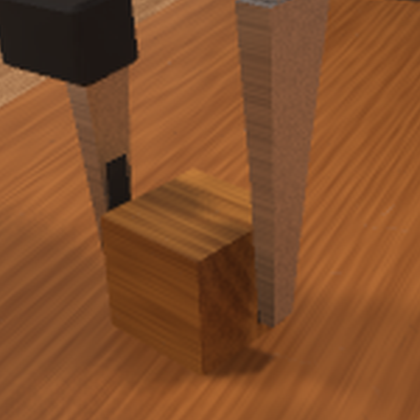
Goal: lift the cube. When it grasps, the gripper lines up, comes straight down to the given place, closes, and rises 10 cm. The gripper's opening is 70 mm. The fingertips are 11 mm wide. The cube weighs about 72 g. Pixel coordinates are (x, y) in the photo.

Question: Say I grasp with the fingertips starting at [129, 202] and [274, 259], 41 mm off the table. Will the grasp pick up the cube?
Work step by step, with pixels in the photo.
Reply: Way in: clear.
The fingers overlap it by 8 mm from their tips.
Width at the pads: 49 mm
Once gripped, the pads press on it head-on.
Weight: about 72 g
Center of mass: [197, 268], 1 mm horizontally from the middle of where it's gripped
The pads can hold that.
Answer: Yes
